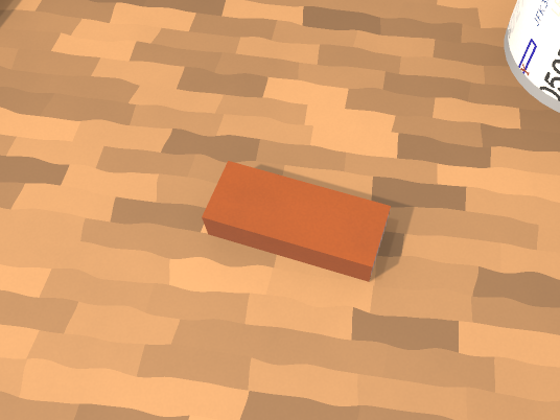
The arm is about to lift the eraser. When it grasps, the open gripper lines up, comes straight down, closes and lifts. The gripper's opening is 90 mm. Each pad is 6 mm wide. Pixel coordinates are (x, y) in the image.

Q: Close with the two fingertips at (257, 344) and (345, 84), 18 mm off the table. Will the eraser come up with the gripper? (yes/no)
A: no
